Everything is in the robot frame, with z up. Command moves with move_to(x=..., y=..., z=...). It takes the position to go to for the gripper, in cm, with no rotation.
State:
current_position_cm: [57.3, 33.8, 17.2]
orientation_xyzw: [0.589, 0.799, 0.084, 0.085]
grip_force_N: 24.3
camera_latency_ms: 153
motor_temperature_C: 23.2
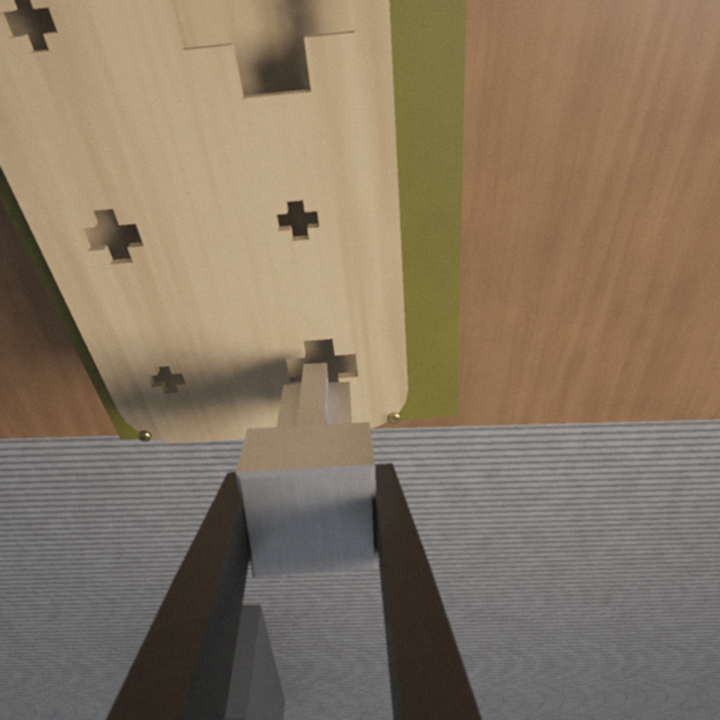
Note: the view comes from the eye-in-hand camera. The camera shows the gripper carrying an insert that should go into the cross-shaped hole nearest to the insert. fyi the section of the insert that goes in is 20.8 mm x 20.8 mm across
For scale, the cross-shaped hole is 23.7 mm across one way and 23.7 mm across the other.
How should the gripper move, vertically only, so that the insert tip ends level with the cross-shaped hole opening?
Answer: move_to(x=57.3, y=33.8, z=16.0)

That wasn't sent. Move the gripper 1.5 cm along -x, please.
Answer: move_to(x=55.8, y=33.8, z=17.2)
